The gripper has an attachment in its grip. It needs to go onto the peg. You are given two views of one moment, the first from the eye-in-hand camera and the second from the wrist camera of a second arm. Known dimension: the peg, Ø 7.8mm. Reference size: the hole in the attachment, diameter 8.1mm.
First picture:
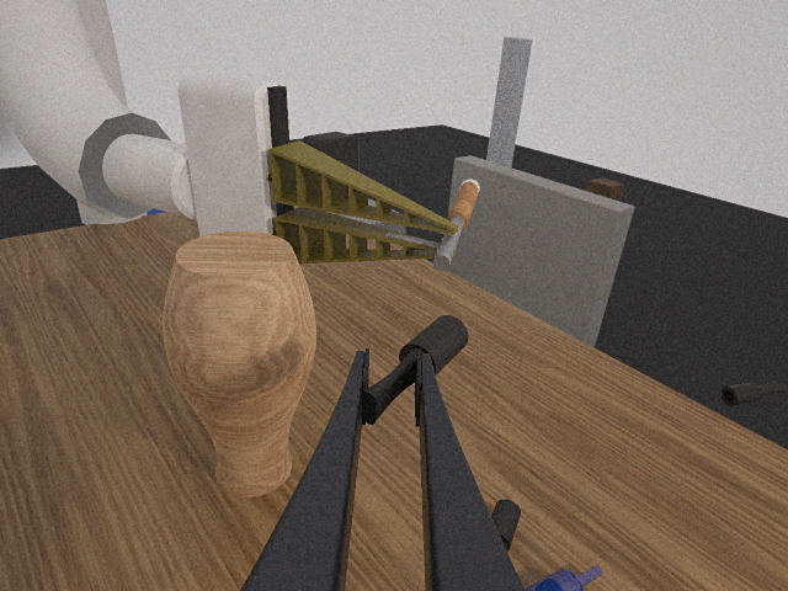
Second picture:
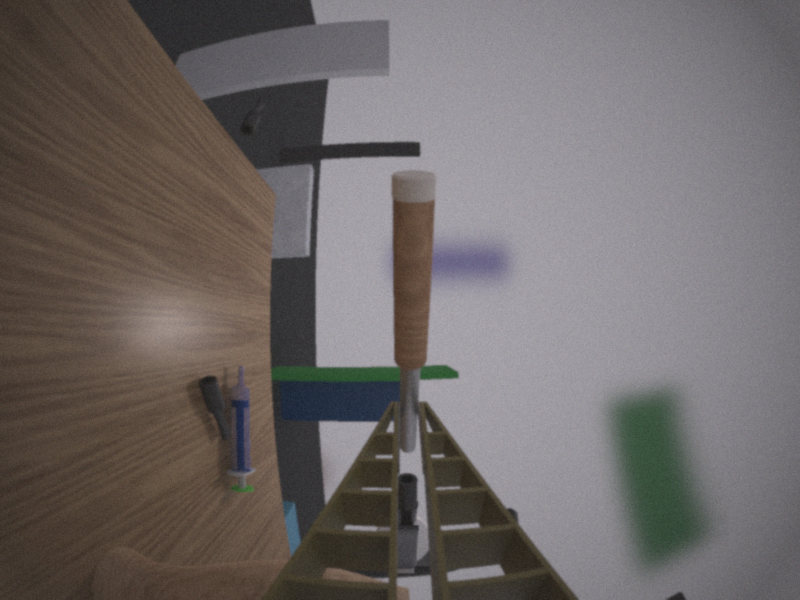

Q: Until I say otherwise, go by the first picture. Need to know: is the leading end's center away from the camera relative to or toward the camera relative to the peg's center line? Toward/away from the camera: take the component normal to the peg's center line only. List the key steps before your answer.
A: The first picture: leading end at (451, 332), peg at (441, 263)
The second picture: leading end at (407, 479), peg at (407, 446)
Let g be the gap along the axis, d the offset away from the first picture's camera, and s the offset to the right in the first picture
s ≈ 12.5 mm
In the first picture it looks 21.9 mm out along the axis: 0.42 g + 0.9 d - 0.05 s = 21.9
In the second picture it looks 0.2 mm across the axis (right is positive): -0.97 d - 0.24 s = 0.2
Solving: g = 60.7 mm, d = -3.3 mm
=> toward
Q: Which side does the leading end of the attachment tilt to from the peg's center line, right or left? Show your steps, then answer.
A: Leading end at (451, 332)
50 mm back along its center line: (370, 406)
If it were straight, that would be at (426, 424)
The difference has a component of 59.2 px left
At about 3.55 px/mm, that's 59.2 / 3.55 = 16.7 mm
Its back end leans asin(16.7 / 50) = 20° that way, so its leading end points right
=> right
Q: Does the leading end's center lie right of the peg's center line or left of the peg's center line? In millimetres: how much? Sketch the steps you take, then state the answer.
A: Leading end at (451, 332), peg at (441, 263)
Gap along the axis ≈ 60.2 mm
Pushed straight on, it lands at (469, 265)
Its miss has a component of 27.3 px right
Scale that way ≈ 2.19 px/mm
Offset = 27.3 / 2.19 = 12.5 mm
=> right, 12.5 mm
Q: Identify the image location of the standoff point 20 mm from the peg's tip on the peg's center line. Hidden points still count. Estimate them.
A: (434, 281)
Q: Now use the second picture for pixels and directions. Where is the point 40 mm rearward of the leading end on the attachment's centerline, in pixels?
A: (406, 517)
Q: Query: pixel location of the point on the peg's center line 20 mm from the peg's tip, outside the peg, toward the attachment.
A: (407, 466)
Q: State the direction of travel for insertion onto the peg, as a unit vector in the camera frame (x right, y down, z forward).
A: [0.00, -0.85, -0.53]
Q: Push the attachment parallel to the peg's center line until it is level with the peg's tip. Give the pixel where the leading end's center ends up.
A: (408, 426)
